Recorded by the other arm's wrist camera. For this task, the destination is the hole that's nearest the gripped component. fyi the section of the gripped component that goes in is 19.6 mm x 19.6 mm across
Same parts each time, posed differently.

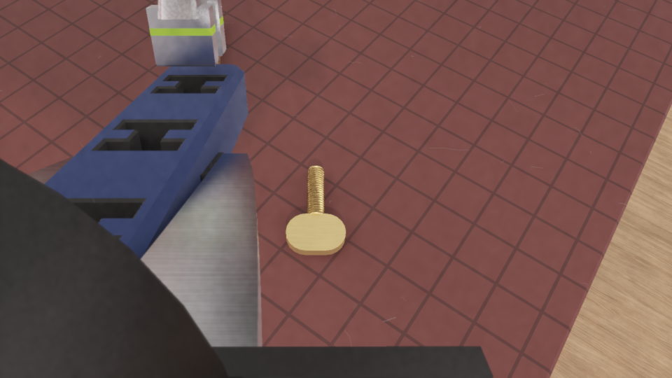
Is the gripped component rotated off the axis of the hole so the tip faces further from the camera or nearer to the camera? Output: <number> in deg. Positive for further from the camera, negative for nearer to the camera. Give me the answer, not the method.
1
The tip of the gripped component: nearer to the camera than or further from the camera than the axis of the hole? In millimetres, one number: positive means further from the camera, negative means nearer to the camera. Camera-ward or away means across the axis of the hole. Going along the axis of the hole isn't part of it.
6
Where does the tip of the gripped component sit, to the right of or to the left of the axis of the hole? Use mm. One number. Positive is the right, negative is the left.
2
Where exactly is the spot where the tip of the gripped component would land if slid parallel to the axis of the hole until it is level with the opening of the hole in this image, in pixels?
(195, 78)

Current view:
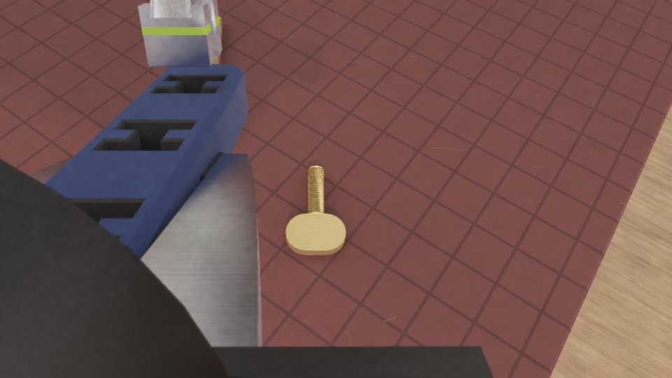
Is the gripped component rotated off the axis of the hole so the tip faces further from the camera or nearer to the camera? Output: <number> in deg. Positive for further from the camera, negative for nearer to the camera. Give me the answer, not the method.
0
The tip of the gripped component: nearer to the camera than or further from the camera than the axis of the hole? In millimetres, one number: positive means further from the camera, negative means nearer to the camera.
0
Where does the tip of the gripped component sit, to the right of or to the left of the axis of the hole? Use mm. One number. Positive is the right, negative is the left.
0
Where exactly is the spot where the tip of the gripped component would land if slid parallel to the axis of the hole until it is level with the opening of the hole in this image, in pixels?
(190, 83)

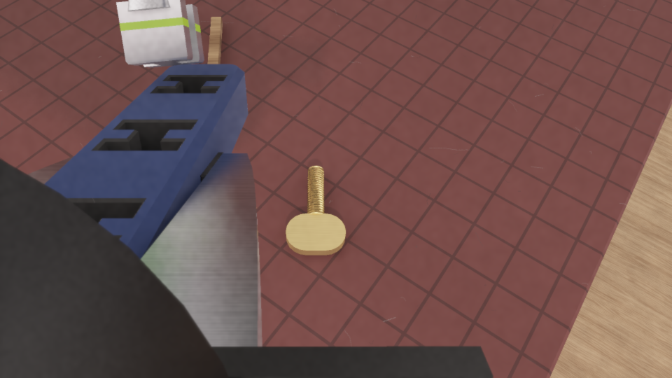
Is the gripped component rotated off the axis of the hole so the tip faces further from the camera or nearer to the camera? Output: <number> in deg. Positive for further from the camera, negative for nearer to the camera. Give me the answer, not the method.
-19
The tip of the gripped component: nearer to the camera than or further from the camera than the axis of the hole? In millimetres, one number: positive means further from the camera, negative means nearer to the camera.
0
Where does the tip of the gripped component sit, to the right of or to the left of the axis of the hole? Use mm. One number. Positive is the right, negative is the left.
-6
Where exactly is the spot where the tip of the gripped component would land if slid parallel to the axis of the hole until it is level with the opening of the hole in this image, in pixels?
(171, 85)

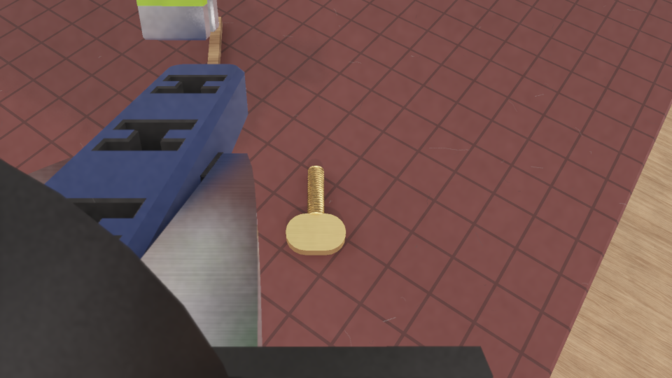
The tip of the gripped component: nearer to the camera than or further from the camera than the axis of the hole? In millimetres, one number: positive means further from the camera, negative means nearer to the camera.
0
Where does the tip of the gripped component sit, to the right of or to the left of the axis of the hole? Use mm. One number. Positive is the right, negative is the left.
0
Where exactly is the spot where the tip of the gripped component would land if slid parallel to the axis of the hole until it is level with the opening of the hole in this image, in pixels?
(190, 83)

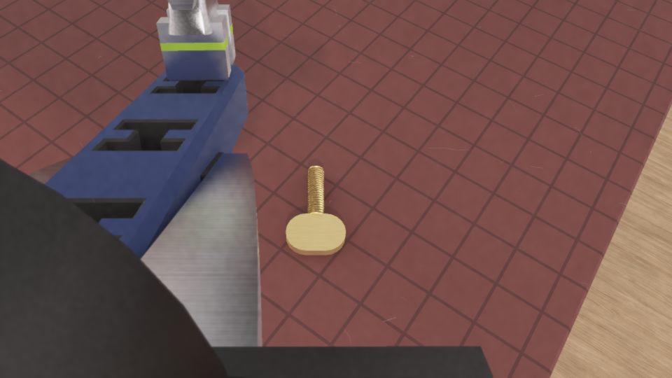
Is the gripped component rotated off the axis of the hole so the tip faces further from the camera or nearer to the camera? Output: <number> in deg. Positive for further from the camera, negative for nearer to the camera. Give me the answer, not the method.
6
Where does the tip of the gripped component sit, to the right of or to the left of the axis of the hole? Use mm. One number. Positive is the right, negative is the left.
5
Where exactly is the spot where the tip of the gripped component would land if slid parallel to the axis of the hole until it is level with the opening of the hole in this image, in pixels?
(205, 83)

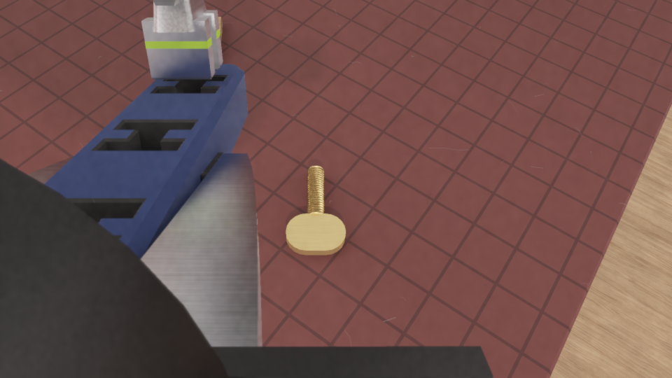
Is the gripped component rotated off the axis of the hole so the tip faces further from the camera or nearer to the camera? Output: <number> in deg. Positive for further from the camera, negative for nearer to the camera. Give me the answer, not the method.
0
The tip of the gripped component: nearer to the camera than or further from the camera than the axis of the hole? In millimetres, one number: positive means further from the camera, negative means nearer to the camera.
3
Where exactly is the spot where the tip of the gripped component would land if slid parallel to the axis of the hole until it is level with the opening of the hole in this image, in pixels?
(190, 81)

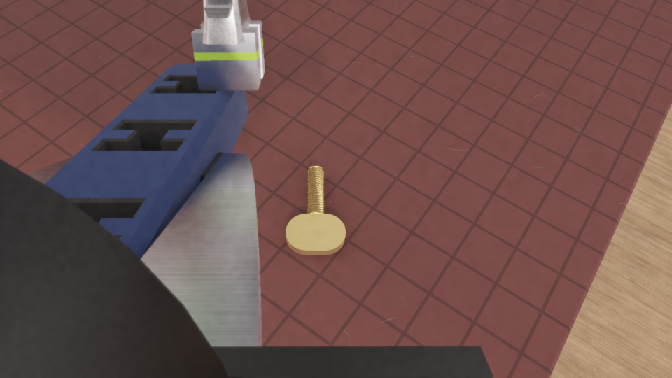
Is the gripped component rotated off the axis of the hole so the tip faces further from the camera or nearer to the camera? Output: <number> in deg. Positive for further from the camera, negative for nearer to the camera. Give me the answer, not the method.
0
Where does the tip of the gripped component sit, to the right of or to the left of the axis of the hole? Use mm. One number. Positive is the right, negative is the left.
14
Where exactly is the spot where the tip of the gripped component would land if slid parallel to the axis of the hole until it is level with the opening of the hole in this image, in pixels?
(233, 82)

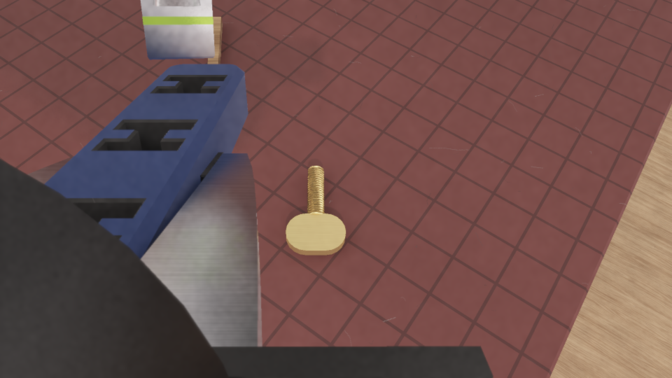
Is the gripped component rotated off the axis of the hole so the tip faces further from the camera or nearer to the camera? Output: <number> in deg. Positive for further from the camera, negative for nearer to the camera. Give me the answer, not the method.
1
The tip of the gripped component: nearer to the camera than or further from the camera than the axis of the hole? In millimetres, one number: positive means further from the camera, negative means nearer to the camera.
-7
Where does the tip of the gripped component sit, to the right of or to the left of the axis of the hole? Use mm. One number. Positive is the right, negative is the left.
-2
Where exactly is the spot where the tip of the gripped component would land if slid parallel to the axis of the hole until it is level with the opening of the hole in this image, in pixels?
(185, 89)
